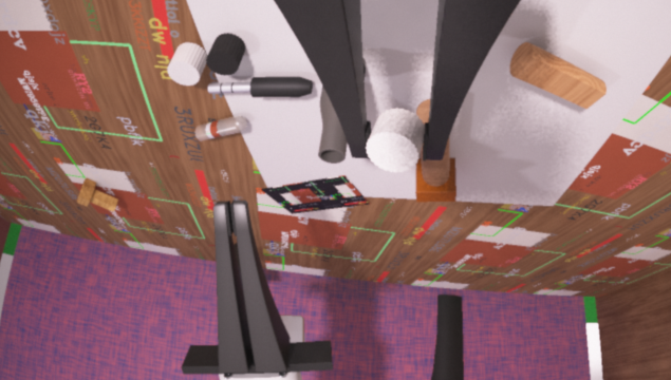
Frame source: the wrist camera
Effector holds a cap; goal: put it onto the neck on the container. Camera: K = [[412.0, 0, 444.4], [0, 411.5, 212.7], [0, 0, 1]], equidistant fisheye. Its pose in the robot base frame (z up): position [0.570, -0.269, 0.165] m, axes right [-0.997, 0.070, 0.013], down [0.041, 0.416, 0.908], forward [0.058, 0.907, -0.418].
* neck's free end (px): (331, 156)
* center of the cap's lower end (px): (400, 128)
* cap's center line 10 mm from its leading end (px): (394, 144)
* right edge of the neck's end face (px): (345, 157)
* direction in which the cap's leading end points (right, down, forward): [0.15, -0.76, 0.64]
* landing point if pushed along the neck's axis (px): (401, 119)

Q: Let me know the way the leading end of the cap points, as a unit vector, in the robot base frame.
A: [-0.14, 0.27, -0.95]

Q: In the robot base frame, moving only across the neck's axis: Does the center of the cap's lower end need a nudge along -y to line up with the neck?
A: no

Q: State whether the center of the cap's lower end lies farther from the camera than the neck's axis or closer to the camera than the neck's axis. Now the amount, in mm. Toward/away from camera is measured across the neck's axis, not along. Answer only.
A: closer, 33.8 mm

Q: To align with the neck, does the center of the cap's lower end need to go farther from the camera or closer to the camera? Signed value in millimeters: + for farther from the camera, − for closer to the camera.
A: 33.8

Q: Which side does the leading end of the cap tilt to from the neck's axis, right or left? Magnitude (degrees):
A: right, 12 degrees

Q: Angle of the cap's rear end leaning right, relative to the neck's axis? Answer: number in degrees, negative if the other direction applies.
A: -12

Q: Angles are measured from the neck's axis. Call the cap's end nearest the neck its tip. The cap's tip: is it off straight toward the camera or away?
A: Away, by 13°.

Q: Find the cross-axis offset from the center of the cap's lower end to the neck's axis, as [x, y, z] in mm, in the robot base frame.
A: [37.3, 23.9, 0.0]
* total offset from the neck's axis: 44.3 mm
